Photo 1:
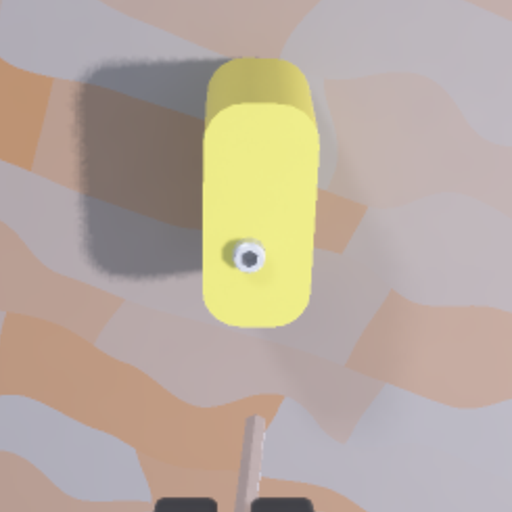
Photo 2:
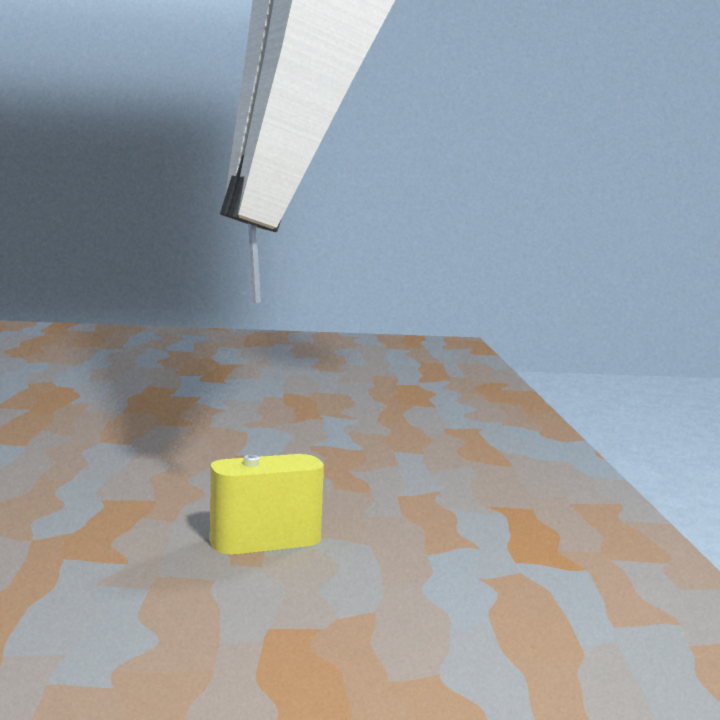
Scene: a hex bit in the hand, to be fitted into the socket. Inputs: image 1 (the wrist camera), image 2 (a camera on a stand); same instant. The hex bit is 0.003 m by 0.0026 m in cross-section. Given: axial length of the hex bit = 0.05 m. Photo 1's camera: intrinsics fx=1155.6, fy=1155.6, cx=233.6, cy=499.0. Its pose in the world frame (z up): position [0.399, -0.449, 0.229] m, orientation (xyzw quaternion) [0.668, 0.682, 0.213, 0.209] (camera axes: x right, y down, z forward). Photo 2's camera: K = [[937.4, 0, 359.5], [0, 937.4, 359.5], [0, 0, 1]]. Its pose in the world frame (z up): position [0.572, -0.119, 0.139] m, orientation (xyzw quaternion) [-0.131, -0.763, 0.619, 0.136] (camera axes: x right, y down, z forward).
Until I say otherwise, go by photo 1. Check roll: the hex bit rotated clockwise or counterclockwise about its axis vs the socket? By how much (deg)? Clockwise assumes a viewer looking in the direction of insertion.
Unclear from this view: probably between 20° clockwise and 10° counterclockwise. I'd look again from closer, or from another side.

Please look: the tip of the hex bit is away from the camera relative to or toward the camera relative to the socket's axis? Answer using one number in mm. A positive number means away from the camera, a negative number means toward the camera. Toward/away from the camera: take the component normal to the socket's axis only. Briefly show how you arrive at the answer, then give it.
Photo 1: tip at [255, 422], socket at [249, 259]
Photo 2: tip at [256, 302], socket at [251, 456]
Let g be the gap along the axis, d the offset away from photo 1's camera, and s the offset to the right in photo 1
s ≈ 0.3 mm
In photo 1 it looks 22.1 mm out along the axis: 0.39 g + 0.92 d = 22.1
In photo 2 it looks 55.3 mm out along the axis: 0.95 g - 0.1 d - 0.28 s = 55.3
Solving: g = 58.2 mm, d = -0.7 mm
Final answer: -0.7

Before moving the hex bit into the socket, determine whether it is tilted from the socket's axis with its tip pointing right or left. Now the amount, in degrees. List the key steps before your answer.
Tip at [255, 422]
10 mm back along its center line: [250, 465]
If it were straight, that would be at [256, 461]
The difference has a component of 6.2 px left
At about 7.61 px/mm, that's 6.2 / 7.61 = 0.8 mm
Its rear end leans asin(0.8 / 10) = 5° that way, so its tip points right
Final answer: 5° right

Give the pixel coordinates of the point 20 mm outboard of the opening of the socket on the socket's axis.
[250, 307]

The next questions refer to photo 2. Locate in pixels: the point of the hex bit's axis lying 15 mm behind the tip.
[254, 260]

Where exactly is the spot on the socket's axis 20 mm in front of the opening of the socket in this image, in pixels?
[252, 404]

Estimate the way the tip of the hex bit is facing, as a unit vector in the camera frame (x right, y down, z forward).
[0.04, 0.99, 0.15]

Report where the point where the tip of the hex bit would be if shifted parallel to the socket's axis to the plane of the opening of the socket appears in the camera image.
[253, 456]

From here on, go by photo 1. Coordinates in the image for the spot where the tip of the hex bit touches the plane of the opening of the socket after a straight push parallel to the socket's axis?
[250, 256]
